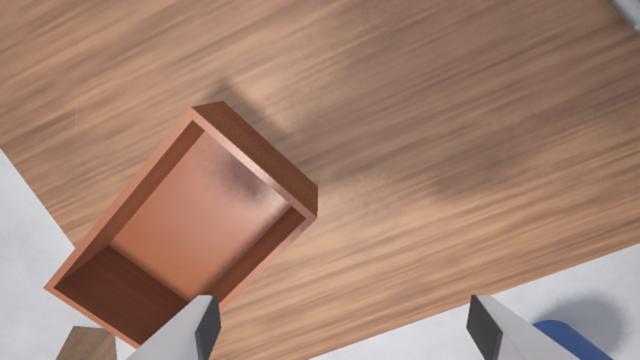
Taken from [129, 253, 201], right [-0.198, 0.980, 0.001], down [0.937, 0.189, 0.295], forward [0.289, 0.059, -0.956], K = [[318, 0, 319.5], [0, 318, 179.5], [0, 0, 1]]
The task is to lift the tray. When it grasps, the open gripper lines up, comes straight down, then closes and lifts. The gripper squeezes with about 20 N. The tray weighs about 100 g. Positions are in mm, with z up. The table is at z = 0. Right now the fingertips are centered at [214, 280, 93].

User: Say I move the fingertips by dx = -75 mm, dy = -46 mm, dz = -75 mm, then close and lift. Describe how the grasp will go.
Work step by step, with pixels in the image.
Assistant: Open fingertips: [191, 93] and [373, 93]
Their height above the table: 18 mm
Way in: clear.
The fingers overlap it by 33 mm from their tips.
They only catch its edge, so the first finger pushes it aside.
Answer: A finger catches its edge, and pushes it aside.

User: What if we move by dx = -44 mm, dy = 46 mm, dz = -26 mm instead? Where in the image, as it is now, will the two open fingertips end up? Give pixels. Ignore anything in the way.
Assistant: [347, 208] and [569, 209]

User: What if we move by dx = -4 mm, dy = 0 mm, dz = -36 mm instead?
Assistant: [241, 257] and [439, 257]

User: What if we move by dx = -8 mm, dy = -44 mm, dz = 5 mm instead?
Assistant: [101, 283] and [368, 283]

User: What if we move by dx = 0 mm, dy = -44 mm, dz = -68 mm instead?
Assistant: [181, 220] and [348, 221]

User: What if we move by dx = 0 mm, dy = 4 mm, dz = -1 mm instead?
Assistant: [230, 311] and [476, 311]

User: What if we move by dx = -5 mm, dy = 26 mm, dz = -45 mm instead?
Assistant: [293, 253] and [479, 253]

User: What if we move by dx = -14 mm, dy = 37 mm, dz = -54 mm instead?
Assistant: [316, 235] and [495, 235]
